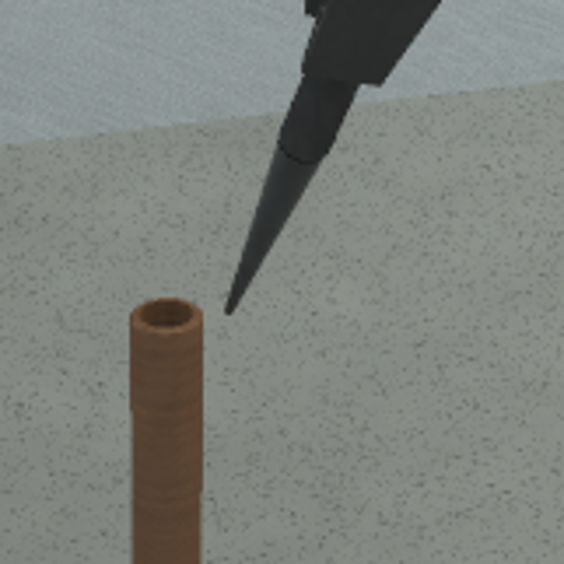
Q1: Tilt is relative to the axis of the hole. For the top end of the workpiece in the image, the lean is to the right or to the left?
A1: right
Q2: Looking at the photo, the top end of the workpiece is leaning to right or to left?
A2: right
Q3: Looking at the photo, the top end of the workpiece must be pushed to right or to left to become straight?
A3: left
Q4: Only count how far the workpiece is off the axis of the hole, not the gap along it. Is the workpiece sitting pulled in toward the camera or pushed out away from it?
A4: Pulled in toward the camera, 5.0 mm.
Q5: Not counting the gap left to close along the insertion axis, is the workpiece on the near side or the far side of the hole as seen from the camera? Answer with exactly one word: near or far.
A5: near
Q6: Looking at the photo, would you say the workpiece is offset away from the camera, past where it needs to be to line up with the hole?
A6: No
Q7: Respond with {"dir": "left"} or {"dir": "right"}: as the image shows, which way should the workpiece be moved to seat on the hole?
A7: {"dir": "left"}
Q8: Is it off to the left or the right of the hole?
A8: right
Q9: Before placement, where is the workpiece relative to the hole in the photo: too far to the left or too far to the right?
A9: It's too far to the right.
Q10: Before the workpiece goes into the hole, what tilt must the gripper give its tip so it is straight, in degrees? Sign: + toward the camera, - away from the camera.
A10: +28°
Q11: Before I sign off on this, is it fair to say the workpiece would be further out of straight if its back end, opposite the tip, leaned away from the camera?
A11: No
